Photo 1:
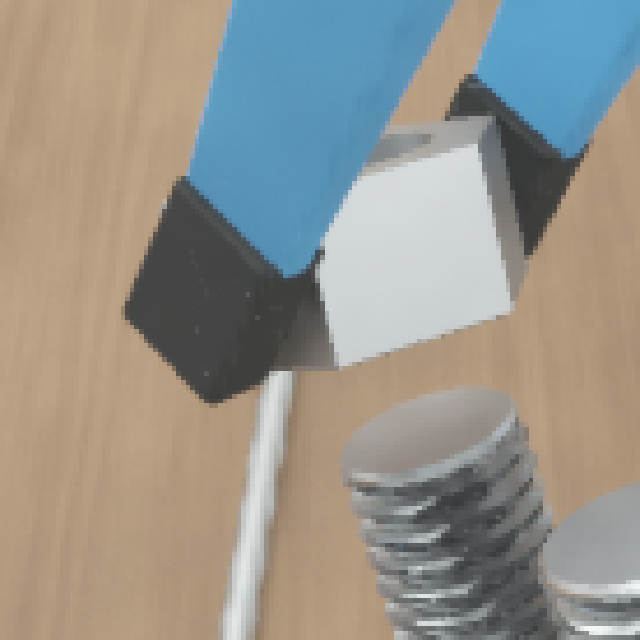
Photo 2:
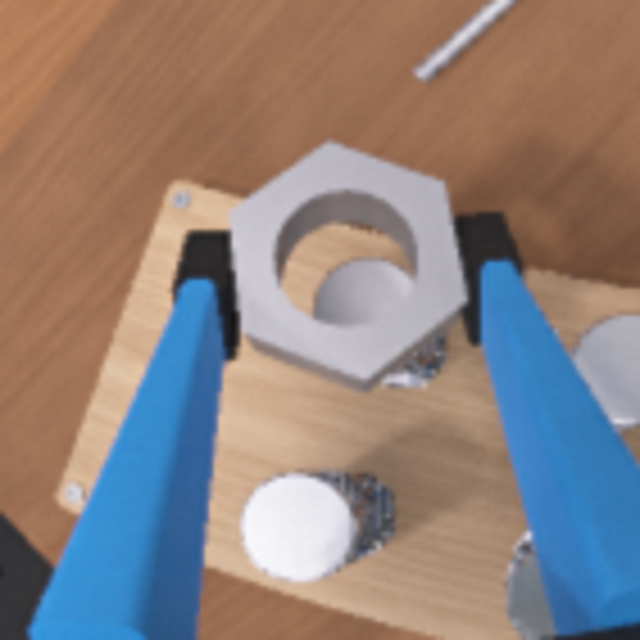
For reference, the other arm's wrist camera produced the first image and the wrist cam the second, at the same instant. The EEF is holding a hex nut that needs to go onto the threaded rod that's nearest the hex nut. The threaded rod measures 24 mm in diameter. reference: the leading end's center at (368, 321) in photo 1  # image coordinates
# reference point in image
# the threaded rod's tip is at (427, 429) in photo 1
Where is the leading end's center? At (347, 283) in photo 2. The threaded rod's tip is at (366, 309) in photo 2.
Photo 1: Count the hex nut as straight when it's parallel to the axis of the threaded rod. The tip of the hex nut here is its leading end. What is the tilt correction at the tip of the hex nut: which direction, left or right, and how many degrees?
Right, 5.2°
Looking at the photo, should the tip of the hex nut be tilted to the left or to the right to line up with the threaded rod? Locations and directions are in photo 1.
To the right.
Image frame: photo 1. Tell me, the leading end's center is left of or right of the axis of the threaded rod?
Left
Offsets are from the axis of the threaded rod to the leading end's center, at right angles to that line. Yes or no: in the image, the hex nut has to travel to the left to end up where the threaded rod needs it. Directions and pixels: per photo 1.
No
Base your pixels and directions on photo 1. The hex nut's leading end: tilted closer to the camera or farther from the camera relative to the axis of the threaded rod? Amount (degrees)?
Closer, 7.3 degrees
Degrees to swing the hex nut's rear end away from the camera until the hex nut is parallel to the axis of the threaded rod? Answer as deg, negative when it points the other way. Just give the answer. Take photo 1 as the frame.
-7.3
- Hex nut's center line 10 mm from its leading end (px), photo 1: (351, 242)
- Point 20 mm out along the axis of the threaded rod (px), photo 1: (380, 281)
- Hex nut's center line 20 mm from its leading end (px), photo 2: (345, 257)
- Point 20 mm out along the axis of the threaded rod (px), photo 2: (350, 292)
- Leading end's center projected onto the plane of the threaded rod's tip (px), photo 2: (360, 296)
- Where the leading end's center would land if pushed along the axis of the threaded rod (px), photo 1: (404, 432)
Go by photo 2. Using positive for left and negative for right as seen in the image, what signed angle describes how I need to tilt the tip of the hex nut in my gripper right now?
-8.6°
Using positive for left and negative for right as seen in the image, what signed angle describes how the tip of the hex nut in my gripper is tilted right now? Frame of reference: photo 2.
8.6°
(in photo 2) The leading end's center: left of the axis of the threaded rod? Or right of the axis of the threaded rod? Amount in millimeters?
Left, 1 mm
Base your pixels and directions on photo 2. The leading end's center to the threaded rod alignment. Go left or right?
Right
